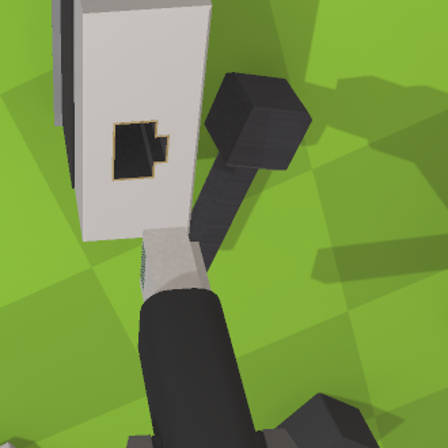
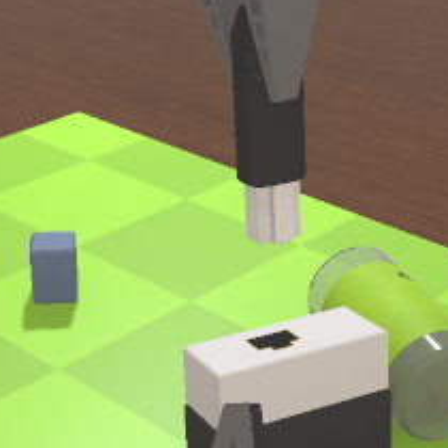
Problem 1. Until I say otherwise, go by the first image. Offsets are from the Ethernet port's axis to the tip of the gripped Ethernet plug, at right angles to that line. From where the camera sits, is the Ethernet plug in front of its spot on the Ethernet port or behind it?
in front

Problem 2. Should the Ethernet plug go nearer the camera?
No

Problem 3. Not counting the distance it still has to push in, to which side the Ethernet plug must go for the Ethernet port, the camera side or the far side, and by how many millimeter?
To the far side, 0.8 mm.

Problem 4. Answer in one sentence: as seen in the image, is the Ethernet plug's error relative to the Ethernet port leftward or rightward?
Its error is rightward.

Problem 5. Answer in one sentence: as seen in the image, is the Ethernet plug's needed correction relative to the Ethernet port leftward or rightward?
Its needed correction is leftward.
